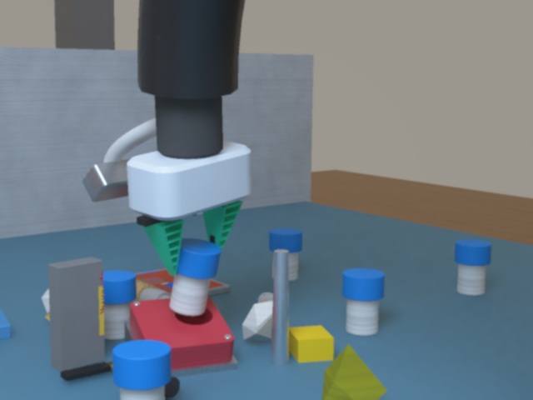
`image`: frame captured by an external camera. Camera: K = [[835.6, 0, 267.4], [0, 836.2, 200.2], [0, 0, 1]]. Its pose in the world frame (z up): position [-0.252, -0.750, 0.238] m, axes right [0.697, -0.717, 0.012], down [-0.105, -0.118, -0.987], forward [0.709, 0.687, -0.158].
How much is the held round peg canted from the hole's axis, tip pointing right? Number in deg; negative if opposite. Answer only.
-5.0
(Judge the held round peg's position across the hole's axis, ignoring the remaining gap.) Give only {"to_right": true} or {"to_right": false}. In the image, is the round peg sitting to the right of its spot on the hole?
{"to_right": false}
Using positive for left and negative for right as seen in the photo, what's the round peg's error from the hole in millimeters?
+6 mm
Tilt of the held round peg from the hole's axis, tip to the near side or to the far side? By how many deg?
Near side, 8.6 degrees
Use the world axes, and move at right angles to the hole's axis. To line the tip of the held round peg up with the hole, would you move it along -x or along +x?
+x
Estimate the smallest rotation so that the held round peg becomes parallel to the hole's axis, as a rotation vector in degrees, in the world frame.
[3, -9, -2]
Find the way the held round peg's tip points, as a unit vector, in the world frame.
[-0.06, 0.19, -0.98]
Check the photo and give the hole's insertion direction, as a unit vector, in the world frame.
[0.10, 0.24, -0.97]
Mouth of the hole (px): [193, 314]
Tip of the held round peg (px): [186, 309]
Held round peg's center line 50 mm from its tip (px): [197, 252]
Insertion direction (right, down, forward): [-0.11, 0.91, 0.39]
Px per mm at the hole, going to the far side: 0.6
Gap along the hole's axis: 6 mm
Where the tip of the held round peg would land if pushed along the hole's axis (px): [186, 315]
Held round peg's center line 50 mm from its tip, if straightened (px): [191, 254]
